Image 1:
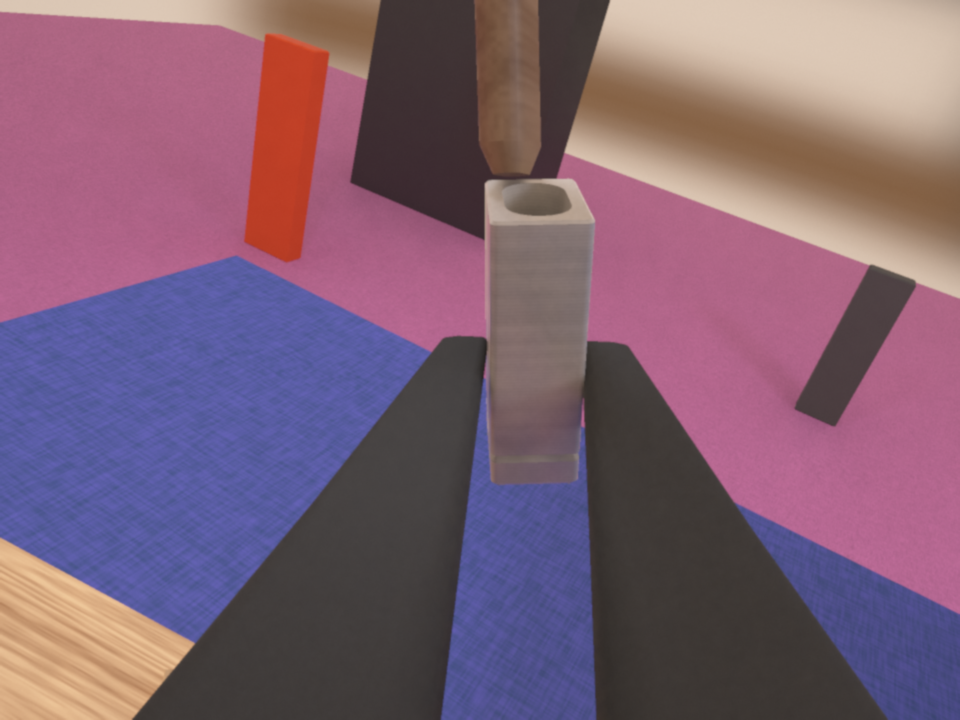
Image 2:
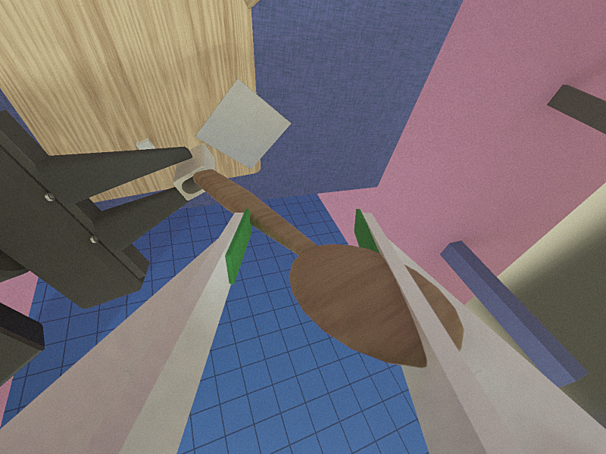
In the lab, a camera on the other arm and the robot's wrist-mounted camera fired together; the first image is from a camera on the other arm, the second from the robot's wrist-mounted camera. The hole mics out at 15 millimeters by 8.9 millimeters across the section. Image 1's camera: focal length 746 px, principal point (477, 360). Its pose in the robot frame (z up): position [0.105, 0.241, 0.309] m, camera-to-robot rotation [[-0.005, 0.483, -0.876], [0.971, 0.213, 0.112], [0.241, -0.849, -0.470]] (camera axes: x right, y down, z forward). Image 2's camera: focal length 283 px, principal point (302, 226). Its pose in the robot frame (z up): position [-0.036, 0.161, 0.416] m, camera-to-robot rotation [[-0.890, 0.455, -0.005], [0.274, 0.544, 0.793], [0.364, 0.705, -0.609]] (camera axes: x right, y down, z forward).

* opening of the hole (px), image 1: (536, 198)
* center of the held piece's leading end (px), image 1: (511, 174)
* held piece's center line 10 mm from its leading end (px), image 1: (509, 101)
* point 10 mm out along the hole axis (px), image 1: (538, 122)
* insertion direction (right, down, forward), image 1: [0.01, 0.87, 0.49]
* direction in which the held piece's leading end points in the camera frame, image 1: [0.03, 0.99, 0.16]
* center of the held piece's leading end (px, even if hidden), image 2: (203, 175)
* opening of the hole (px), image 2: (195, 184)
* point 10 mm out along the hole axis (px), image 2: (194, 192)
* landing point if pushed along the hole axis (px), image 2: (203, 174)
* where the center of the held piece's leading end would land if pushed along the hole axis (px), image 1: (511, 184)
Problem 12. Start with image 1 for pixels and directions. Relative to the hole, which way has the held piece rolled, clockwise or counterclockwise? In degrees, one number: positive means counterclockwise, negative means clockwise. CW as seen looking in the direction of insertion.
-23
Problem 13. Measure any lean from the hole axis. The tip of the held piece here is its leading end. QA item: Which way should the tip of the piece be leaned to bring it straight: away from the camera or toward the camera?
The tip should be leaned 20° away from the camera.
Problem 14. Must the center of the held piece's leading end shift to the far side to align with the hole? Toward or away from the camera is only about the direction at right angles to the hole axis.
no
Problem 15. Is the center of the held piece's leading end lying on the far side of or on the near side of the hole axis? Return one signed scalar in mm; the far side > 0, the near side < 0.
6.8
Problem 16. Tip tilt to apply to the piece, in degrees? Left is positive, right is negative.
+2°
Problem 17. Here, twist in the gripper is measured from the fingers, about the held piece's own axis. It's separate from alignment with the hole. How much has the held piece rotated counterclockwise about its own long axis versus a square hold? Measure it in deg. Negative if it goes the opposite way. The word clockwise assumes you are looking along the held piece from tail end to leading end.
5
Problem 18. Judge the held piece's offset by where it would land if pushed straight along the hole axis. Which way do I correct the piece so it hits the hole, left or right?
right
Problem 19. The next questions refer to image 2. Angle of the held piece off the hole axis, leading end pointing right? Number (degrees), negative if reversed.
-15
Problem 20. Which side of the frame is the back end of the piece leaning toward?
Right
